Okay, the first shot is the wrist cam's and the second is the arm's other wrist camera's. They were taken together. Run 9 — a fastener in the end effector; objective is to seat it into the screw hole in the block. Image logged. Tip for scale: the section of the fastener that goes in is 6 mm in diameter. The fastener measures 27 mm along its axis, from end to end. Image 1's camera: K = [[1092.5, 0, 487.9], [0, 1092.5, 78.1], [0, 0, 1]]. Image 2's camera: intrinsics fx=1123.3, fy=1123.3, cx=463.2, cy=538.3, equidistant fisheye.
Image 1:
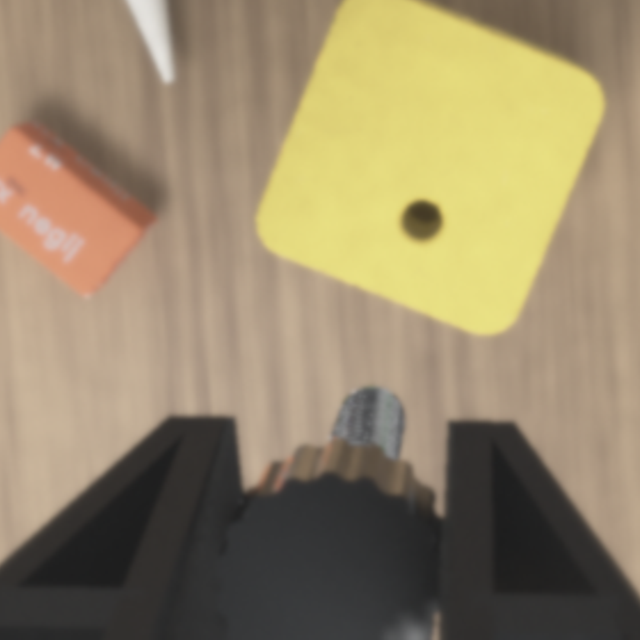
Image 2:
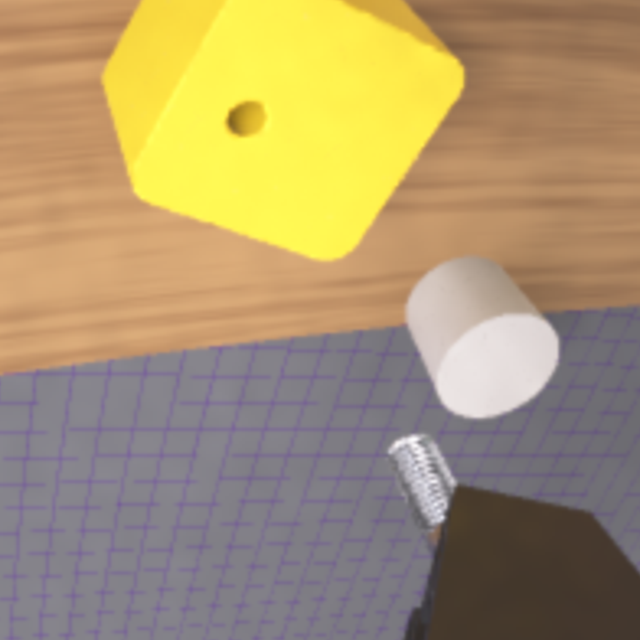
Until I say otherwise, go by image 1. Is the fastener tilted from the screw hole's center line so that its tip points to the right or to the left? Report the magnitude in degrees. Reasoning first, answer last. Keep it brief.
Tip at (372, 417)
20 mm back along its center line: (344, 528)
If it were straight, that would be at (344, 528)
The difference has a component of 0.0 px to the right
At about 14.69 px/mm, that's 0.0 / 14.69 = 0.0 mm
Its tail end leans asin(0.0 / 20) = 0° that way
=> 0°
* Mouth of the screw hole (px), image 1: (422, 220)
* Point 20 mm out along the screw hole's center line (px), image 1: (415, 248)
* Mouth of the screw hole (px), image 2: (248, 120)
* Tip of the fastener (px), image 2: (410, 452)
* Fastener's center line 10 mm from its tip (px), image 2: (441, 514)
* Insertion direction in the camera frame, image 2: [-0.37, -0.72, 0.59]
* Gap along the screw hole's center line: 82.9 mm
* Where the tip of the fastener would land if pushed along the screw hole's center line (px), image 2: (244, 119)
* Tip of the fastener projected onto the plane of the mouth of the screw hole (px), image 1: (421, 224)
